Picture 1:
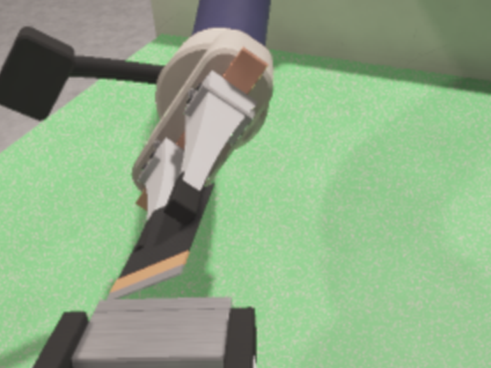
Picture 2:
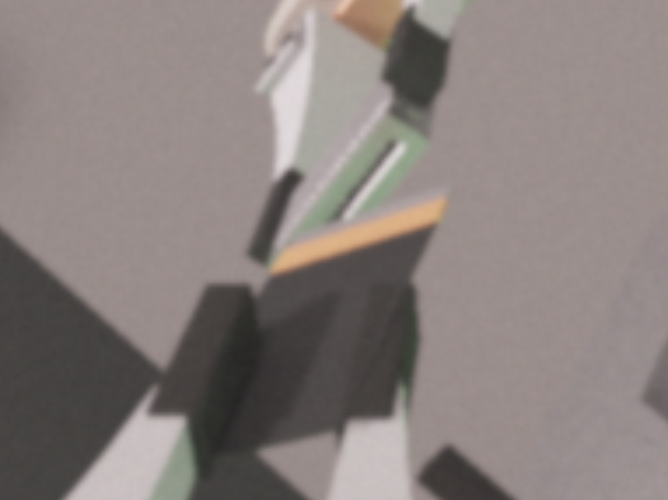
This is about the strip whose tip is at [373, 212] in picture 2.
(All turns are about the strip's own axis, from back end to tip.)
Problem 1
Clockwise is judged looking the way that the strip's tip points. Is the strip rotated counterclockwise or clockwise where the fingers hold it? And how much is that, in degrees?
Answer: counterclockwise, 24 degrees
